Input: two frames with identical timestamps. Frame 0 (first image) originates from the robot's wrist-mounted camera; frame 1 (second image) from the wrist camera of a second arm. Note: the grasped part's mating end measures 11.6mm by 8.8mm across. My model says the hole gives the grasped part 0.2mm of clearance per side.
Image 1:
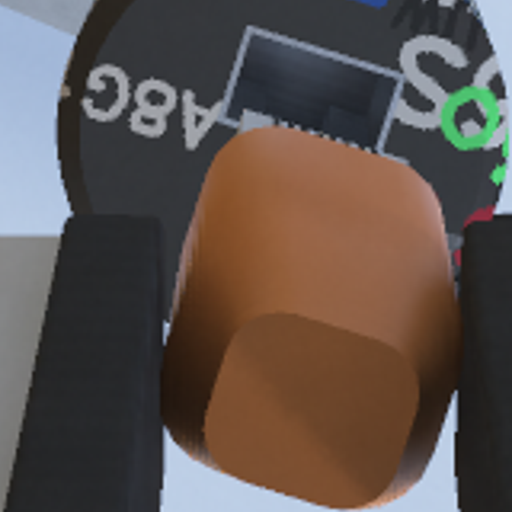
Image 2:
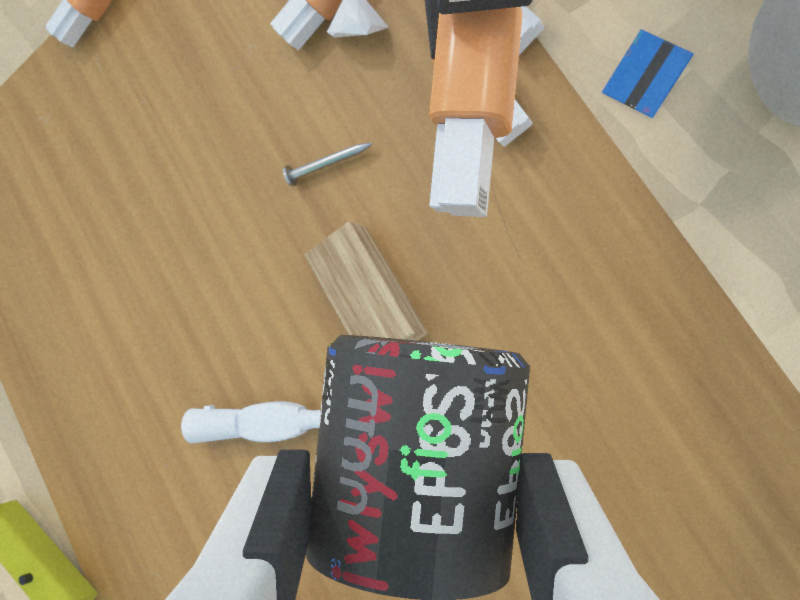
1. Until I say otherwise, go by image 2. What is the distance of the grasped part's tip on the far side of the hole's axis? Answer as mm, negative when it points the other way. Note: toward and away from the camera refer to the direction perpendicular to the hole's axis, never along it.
0.1
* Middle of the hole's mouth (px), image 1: (311, 98)
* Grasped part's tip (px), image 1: (311, 179)
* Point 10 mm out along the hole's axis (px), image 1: (312, 129)
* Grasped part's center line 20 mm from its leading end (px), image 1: (311, 270)
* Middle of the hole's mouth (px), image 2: (449, 346)
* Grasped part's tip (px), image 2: (462, 211)
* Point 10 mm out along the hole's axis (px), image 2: (454, 289)
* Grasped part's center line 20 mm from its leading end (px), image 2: (473, 99)
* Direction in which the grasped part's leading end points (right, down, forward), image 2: [-0.10, 0.99, -0.04]
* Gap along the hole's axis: 23.9 mm
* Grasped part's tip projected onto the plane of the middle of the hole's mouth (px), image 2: (449, 346)
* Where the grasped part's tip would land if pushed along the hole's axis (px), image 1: (309, 97)
